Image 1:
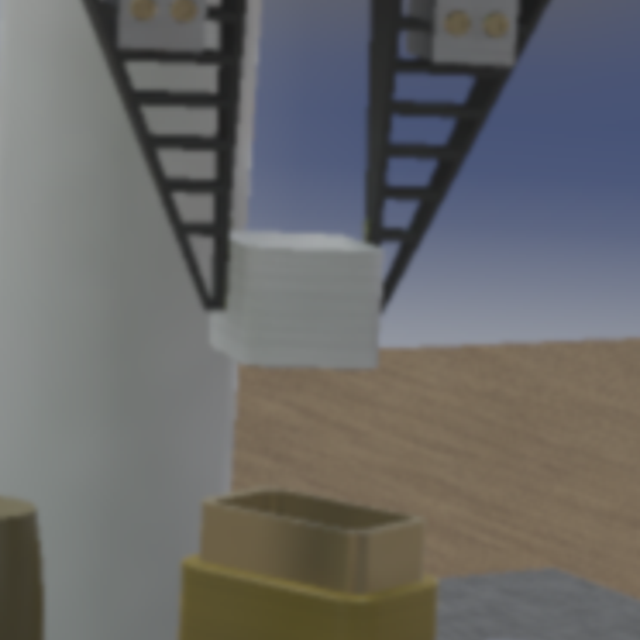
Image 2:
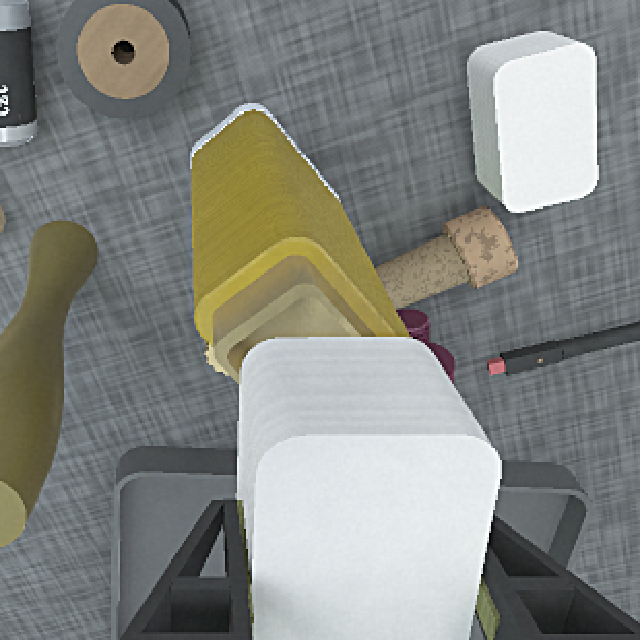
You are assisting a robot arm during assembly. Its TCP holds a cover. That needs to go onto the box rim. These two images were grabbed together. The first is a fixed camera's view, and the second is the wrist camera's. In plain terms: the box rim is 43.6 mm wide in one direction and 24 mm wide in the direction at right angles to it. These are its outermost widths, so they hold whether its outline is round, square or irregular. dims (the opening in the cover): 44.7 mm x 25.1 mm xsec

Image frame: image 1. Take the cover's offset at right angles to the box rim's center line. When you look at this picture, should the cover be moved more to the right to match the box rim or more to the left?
right
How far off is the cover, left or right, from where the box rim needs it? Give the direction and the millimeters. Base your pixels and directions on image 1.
6.2 mm left
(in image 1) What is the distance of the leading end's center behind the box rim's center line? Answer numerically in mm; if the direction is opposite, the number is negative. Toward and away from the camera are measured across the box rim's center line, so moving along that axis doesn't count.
4.8
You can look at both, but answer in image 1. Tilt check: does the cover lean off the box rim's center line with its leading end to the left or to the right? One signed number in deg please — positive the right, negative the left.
0
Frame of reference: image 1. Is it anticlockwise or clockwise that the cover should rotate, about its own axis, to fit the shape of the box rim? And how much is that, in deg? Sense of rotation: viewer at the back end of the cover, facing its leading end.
41 degrees anticlockwise
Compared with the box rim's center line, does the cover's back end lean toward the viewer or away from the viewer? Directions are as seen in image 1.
Away
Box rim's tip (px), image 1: (313, 509)
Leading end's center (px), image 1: (291, 356)
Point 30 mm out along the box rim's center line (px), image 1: (321, 366)
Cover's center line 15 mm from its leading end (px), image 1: (295, 283)
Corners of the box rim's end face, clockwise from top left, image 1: (194, 500), (268, 485), (433, 519), (361, 535)
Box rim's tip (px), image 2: (325, 388)
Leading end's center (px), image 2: (328, 473)
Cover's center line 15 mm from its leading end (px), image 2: (349, 543)
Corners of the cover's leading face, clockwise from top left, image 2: (241, 336), (440, 335), (403, 590), (233, 591)
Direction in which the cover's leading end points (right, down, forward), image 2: [0.00, -0.39, 0.92]
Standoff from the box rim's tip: 31.0 mm
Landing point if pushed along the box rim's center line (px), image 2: (300, 362)
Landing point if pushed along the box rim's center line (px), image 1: (283, 503)
